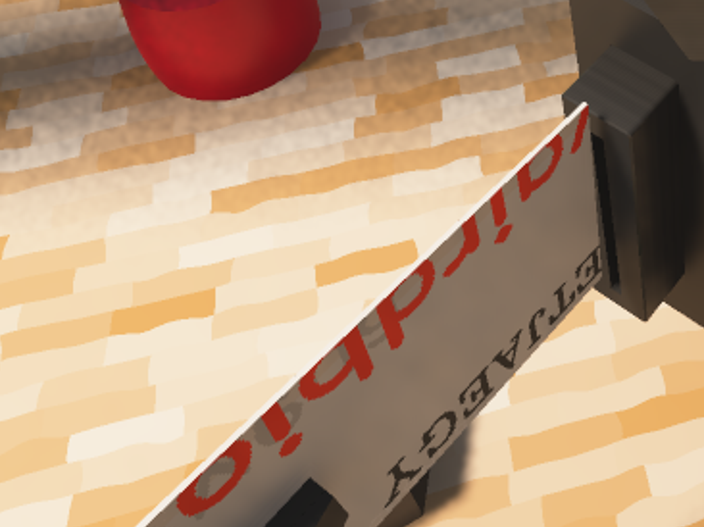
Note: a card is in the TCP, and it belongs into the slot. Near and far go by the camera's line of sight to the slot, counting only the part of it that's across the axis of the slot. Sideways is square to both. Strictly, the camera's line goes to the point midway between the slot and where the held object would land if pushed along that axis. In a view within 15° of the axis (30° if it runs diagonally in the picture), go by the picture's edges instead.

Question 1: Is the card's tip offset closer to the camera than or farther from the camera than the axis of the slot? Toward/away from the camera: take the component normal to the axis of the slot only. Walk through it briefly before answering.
Tip at (594, 196), slot at (607, 221)
Gap along the axis ≈ 2.6 mm
Pushed straight in, it lands at (603, 186)
Its miss has a component of 23.2 px closer to the camera
Scale that way ≈ 2.09 px/mm
Offset = 23.2 / 2.09 = 11.1 mm
=> Closer
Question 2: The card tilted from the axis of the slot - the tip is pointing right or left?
Right
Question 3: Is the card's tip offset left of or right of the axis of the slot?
Left
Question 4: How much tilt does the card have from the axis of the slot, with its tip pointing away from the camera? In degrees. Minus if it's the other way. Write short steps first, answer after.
If it were straight, the card would be seen about 68° from end-on
It's seen about 66° from end-on
Its tail end leans 68 - 66 = 2° closer to the camera, so its tip points farther from the camera
=> 2
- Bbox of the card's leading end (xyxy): [585, 106, 602, 272]
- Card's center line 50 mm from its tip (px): (379, 419)
